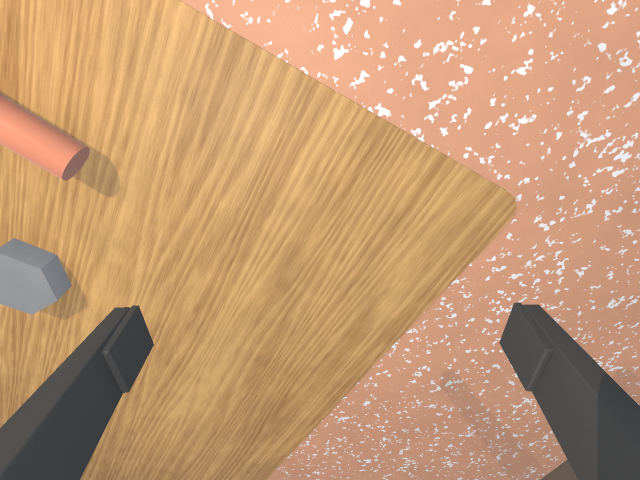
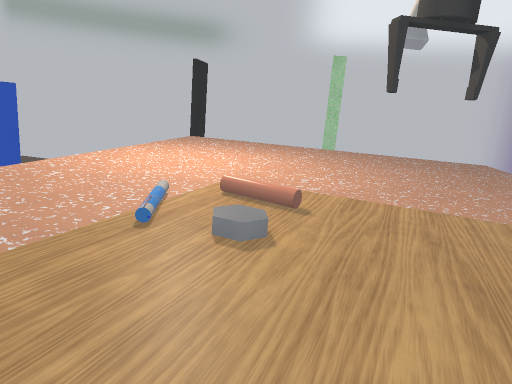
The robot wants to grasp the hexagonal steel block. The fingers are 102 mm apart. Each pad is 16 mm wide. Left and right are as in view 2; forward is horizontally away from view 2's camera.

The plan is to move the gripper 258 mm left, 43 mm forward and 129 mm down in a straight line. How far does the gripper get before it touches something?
All the way
